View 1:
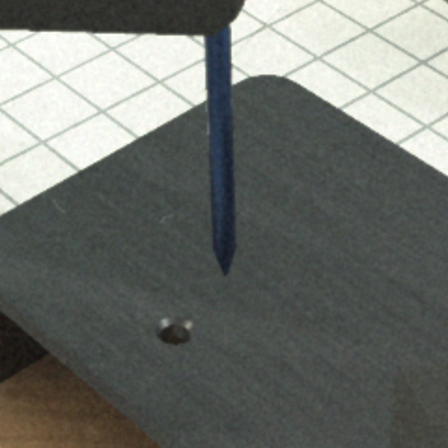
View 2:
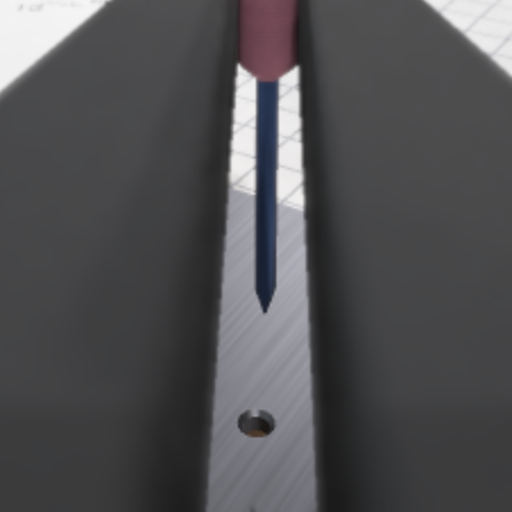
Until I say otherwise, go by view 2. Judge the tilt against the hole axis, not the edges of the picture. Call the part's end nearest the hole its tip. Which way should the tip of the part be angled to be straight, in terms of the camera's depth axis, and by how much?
Toward the camera, 4.3°
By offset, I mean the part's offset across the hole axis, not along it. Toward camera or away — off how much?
6 mm away from the camera.
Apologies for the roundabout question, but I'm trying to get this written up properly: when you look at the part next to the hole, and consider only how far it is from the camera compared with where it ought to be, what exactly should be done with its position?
Move it closer to the camera
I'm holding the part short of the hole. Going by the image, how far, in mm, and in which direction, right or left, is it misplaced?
1 mm, right
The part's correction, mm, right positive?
-1 mm
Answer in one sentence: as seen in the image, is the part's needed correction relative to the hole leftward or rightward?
Its needed correction is leftward.
